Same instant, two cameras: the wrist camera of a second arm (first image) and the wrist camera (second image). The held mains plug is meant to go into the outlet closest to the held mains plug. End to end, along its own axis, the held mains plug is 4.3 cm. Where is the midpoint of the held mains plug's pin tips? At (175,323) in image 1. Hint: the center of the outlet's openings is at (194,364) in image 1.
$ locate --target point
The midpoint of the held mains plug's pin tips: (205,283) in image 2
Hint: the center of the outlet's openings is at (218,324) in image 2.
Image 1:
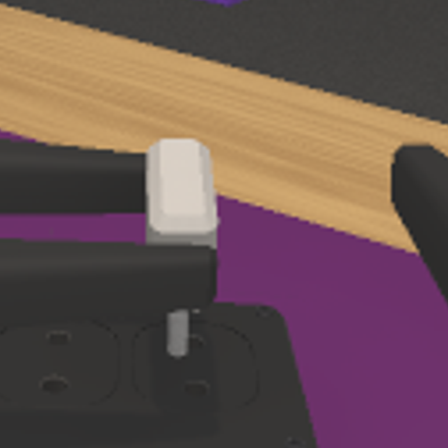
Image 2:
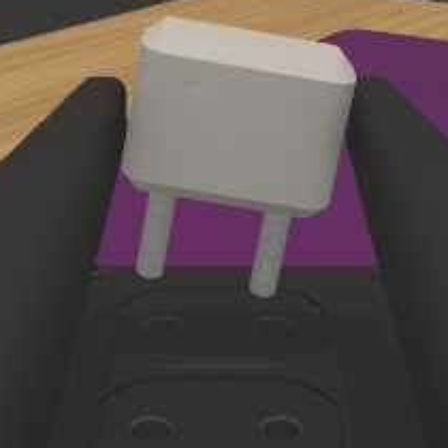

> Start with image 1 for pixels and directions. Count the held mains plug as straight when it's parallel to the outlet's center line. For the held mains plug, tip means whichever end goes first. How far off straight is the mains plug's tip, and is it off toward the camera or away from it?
10°, away from the camera

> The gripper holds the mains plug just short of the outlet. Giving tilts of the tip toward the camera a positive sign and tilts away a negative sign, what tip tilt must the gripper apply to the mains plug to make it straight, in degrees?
+10°

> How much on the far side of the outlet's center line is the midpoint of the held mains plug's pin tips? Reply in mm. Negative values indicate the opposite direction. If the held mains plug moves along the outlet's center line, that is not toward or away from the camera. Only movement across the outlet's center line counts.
1.6

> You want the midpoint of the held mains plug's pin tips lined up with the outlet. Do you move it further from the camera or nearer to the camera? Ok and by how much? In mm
1.6 mm nearer

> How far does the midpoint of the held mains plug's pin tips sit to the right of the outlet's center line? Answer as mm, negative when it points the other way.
-5.1

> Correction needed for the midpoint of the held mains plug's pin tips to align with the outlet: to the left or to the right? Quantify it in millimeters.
5.1 mm right

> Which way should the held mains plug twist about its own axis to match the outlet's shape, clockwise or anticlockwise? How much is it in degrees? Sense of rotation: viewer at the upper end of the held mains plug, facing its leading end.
0°

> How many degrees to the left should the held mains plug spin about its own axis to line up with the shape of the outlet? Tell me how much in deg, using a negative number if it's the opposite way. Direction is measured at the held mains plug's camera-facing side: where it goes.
0
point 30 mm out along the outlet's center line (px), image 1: (203,253)
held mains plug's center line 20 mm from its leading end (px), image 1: (178,257)
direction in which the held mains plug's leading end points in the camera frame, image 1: [-0.02, 0.84, 0.55]
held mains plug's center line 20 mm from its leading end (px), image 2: (226,173)
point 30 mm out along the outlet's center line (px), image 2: (218,158)
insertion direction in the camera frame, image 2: [0.00, 0.97, 0.25]
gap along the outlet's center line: 9.9 mm
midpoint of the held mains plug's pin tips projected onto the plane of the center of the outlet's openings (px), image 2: (205,337)
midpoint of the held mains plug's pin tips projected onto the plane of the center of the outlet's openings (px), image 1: (173,358)
